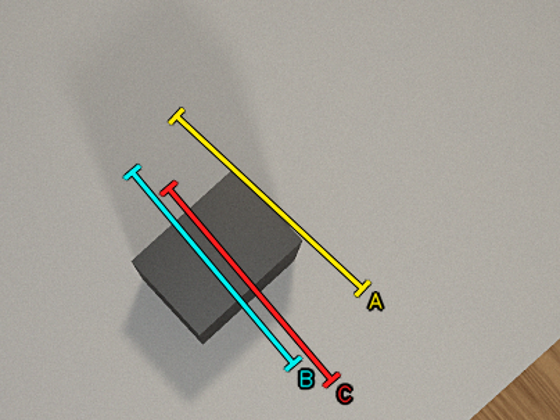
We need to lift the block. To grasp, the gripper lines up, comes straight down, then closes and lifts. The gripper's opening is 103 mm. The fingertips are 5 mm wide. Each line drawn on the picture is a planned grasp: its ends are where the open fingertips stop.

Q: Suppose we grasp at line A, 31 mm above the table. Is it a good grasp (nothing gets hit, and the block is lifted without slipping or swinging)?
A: No
